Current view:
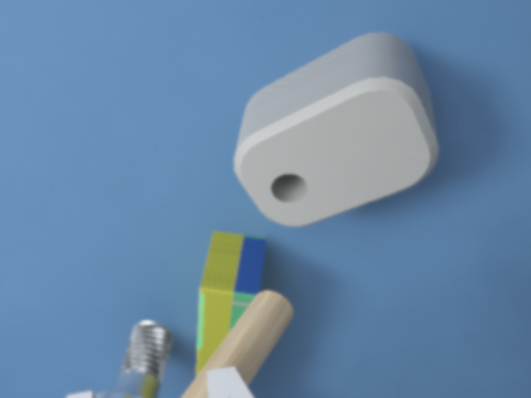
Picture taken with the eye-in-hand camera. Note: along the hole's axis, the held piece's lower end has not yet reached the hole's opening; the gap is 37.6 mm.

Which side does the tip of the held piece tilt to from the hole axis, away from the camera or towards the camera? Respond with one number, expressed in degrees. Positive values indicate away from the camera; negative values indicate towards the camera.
4

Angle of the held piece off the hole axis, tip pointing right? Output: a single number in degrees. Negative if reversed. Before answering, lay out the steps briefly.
Tip at (273, 307)
10 mm back along its center line: (250, 341)
If it were straight, that would be at (268, 348)
The difference has a component of 19.6 px left
At about 5.59 px/mm, that's 19.6 / 5.59 = 3.5 mm
Its back end leans asin(3.5 / 10) = 20° that way, so its tip points right
So: 20

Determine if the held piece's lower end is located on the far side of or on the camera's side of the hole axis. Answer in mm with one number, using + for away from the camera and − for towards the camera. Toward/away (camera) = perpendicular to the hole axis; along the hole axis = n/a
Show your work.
Tip at (273, 307), hole at (289, 188)
Gap along the axis ≈ 37.6 mm
Pushed straight in, it lands at (288, 185)
Its miss has a component of 2.7 px towards the camera
Scale that way ≈ 3.56 px/mm
Offset = 2.7 / 3.56 = 0.8 mm
So: -0.8
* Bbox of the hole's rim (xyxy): [271, 173, 307, 202]
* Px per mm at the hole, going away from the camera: 3.5
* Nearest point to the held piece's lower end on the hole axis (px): (274, 310)
